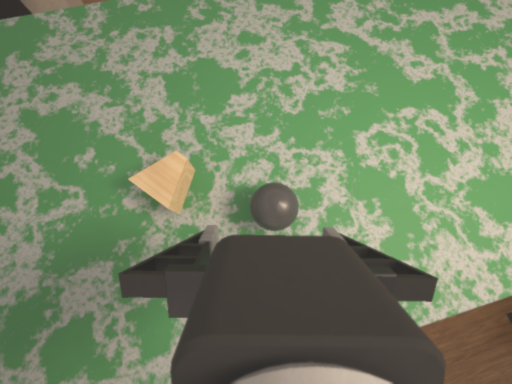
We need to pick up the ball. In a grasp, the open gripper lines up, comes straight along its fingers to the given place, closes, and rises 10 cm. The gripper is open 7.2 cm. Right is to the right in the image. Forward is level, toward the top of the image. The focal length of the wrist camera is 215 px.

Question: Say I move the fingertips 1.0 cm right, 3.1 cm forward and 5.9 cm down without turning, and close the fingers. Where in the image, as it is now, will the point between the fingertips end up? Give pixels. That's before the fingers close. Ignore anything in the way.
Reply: (275, 207)

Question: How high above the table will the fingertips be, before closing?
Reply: 3.0 cm

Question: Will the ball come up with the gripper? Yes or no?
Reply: Yes
